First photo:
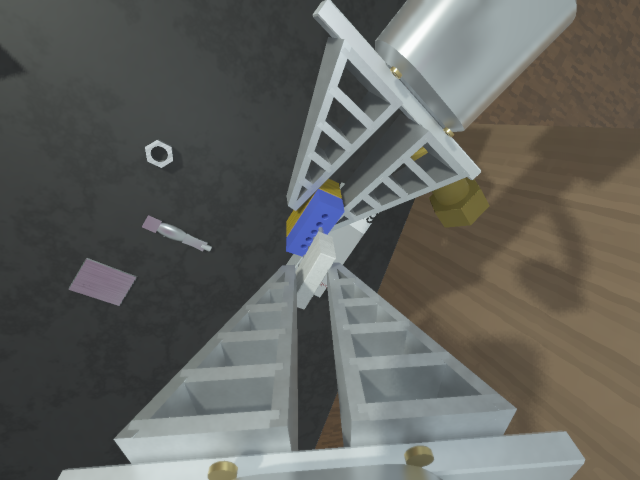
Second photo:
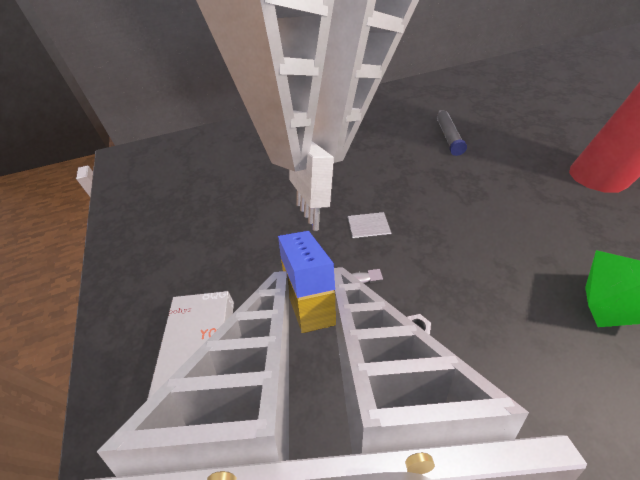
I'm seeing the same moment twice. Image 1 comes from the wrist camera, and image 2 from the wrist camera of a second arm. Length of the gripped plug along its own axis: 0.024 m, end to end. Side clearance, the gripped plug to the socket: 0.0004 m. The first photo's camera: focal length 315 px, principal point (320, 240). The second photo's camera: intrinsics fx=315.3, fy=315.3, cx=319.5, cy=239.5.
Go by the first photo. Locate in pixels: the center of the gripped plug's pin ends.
(310, 247)
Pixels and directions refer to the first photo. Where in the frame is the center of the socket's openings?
(314, 232)
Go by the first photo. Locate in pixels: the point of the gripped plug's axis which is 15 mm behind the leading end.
(311, 268)
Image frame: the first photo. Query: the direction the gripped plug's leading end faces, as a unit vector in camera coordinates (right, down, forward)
[-0.06, -0.53, 0.85]
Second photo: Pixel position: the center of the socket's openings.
(302, 248)
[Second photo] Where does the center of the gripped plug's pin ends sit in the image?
(306, 216)
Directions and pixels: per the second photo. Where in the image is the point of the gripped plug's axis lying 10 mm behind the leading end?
(307, 188)
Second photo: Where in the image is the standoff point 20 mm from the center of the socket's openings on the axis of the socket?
(296, 192)
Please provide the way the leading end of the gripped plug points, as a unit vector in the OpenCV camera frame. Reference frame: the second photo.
[-0.06, 0.88, 0.48]
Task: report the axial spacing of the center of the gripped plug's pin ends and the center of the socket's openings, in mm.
11.4
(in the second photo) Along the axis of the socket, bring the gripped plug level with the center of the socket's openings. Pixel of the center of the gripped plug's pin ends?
(309, 246)
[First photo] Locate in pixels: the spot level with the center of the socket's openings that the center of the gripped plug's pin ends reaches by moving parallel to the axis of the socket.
(308, 230)
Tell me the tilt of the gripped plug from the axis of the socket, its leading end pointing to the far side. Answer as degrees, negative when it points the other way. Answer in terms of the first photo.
11
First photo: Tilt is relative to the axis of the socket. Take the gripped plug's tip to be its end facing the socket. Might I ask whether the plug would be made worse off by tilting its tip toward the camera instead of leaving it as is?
No
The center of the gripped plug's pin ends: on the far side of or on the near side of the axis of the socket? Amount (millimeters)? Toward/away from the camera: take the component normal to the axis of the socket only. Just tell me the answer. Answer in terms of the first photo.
1.5 mm to the near side
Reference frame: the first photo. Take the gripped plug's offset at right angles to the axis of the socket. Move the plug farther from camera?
Yes
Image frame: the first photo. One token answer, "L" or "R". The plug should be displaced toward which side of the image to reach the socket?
R
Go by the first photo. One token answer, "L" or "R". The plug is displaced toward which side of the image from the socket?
L
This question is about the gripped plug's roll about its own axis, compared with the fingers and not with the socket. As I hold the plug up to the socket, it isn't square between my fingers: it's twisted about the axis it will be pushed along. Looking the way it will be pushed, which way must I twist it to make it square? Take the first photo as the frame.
Counterclockwise
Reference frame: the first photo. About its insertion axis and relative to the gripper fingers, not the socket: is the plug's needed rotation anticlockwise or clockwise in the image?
anticlockwise
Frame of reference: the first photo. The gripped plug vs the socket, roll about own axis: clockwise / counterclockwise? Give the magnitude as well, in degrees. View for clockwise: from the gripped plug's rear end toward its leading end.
2° counterclockwise
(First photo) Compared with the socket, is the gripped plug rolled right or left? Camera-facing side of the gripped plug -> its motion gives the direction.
Left
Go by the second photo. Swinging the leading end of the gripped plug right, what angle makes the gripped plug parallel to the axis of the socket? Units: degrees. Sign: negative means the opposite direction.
7
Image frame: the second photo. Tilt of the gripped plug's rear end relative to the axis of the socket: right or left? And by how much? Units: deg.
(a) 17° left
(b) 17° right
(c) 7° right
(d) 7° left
c
